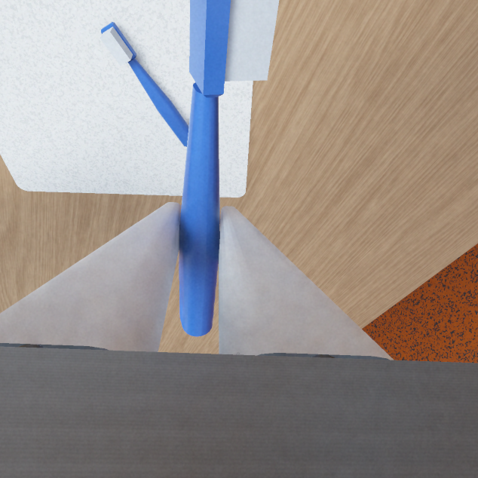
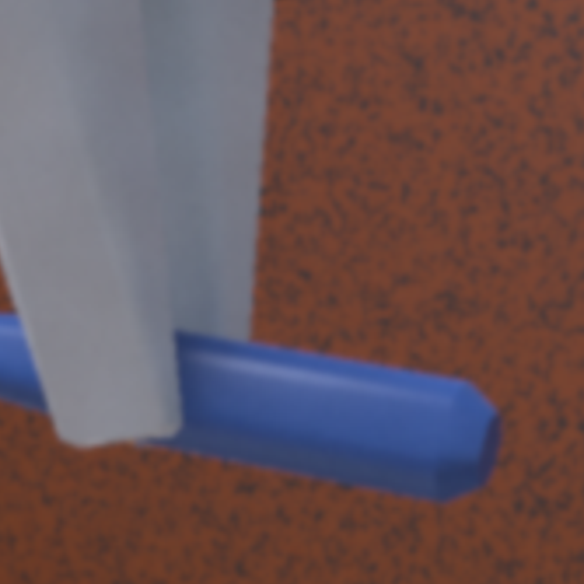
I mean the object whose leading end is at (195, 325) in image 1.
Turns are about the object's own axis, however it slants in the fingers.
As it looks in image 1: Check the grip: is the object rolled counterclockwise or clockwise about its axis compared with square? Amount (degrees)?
Counterclockwise, 18°

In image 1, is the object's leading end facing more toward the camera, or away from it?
Away

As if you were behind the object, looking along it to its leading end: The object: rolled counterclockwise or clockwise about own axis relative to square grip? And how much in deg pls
Counterclockwise, 18°

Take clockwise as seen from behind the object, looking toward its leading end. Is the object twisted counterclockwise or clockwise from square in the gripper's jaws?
Counterclockwise

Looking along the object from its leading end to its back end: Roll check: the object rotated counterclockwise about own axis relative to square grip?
No
